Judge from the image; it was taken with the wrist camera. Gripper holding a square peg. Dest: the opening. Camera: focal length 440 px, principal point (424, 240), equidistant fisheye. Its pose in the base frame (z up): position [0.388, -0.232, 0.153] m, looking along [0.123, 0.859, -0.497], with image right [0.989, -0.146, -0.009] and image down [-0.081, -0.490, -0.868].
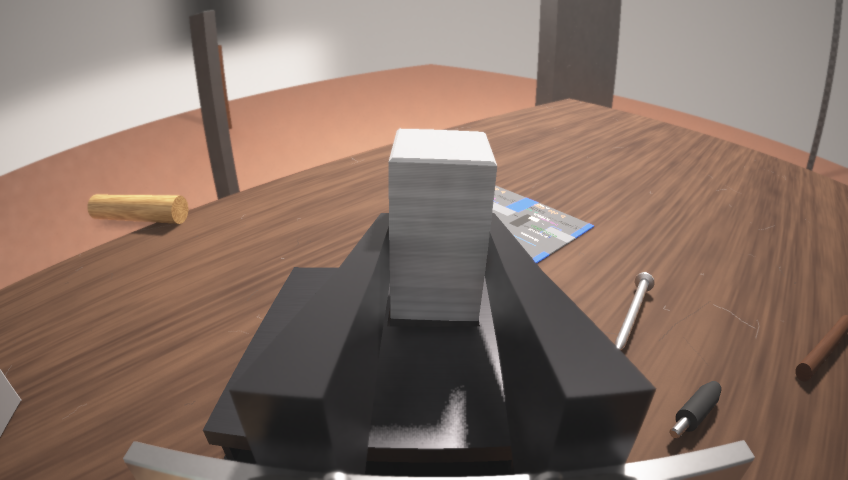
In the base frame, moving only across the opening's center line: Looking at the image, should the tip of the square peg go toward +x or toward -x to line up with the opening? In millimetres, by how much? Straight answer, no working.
-x, 0.4 mm
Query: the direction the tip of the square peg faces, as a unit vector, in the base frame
[-0.03, 0.03, -1.00]
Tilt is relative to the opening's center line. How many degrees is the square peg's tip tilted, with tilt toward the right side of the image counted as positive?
-2.2°
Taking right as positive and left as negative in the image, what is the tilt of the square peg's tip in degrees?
-2.2°
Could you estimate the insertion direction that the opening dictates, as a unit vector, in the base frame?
[-0.02, -0.11, -0.99]
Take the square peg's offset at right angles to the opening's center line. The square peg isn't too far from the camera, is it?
No, it isn't.
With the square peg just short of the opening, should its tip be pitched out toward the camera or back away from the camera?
Out toward the camera
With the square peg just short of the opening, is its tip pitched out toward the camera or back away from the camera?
Back away from the camera
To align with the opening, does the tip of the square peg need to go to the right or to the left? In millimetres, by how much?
Left, 0.6 mm
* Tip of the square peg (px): (434, 295)
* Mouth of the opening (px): (433, 302)
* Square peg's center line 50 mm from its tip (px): (440, 192)
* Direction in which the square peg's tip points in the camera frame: [-0.03, 0.86, 0.51]
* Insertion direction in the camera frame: [0.01, 0.92, 0.39]
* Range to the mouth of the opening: 19.9 cm
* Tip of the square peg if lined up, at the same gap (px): (433, 293)
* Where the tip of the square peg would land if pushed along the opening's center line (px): (434, 304)
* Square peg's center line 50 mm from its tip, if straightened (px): (434, 185)
